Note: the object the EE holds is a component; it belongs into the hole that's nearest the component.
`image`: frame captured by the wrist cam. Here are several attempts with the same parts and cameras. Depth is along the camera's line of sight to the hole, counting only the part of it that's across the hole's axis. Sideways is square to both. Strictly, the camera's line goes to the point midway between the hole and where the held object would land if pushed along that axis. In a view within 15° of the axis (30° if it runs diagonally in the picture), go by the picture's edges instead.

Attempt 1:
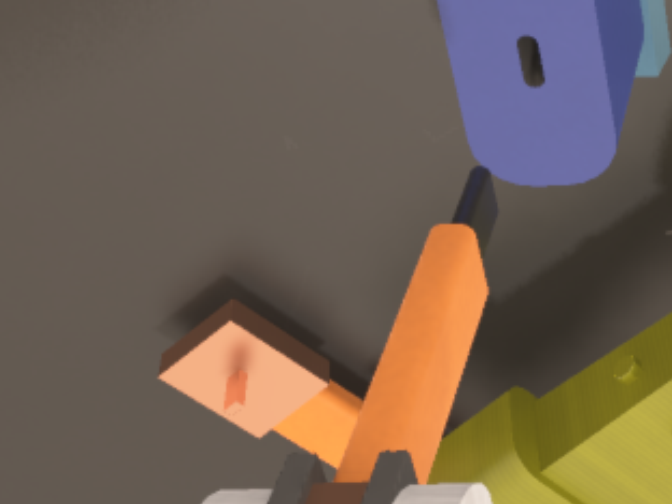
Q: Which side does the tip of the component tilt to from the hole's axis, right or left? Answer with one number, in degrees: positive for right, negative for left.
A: 0.0
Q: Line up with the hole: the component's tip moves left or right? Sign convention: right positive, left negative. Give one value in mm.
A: 0
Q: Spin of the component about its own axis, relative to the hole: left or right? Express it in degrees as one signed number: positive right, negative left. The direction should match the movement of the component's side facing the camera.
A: 0.0

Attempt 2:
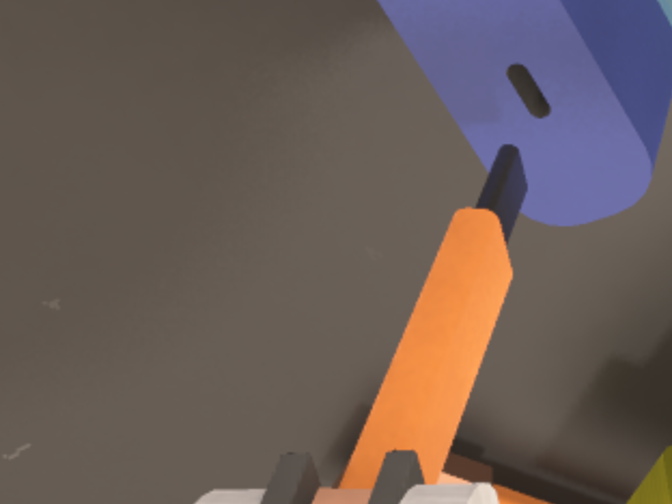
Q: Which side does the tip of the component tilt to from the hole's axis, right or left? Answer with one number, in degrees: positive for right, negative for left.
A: 0.2
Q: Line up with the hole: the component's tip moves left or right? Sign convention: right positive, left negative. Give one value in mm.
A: -1
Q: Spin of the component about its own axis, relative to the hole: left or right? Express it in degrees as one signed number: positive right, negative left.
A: 19.8
